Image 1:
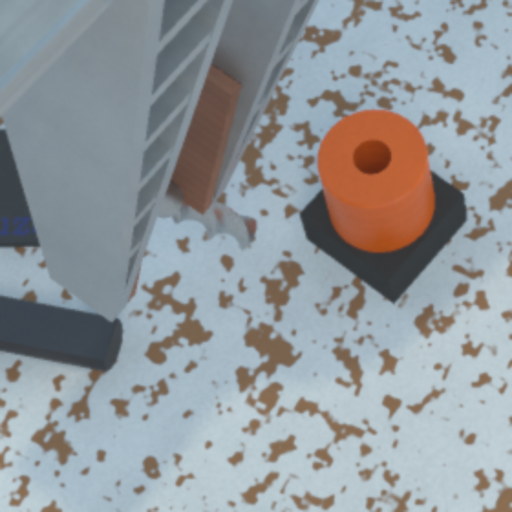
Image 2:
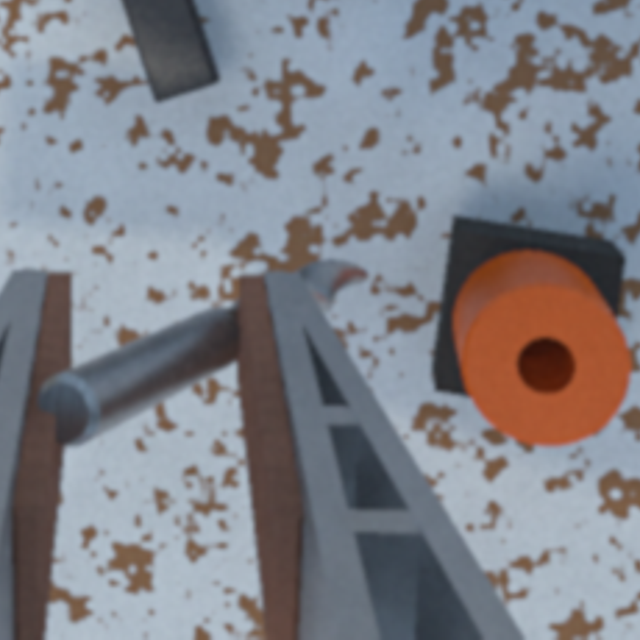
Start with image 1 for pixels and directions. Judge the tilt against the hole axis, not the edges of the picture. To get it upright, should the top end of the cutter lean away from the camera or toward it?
away
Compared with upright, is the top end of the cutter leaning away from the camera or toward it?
toward
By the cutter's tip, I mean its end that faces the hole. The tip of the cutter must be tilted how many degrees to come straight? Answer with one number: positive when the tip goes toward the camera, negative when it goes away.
+12.0°
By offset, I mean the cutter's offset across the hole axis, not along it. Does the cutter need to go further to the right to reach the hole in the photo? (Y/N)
Y
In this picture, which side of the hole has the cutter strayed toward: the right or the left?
It has strayed toward the left.
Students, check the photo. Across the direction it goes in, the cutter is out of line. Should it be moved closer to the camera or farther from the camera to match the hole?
Farther
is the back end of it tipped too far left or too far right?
left
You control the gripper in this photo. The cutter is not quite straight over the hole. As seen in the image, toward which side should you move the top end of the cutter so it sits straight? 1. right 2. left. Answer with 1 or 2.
1
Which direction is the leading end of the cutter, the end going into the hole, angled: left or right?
right
